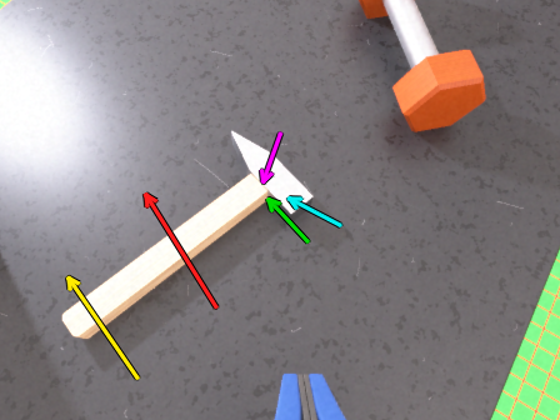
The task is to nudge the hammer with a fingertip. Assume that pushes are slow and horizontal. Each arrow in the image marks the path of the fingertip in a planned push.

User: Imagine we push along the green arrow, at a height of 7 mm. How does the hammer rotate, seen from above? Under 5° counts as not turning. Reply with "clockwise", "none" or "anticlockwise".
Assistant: none
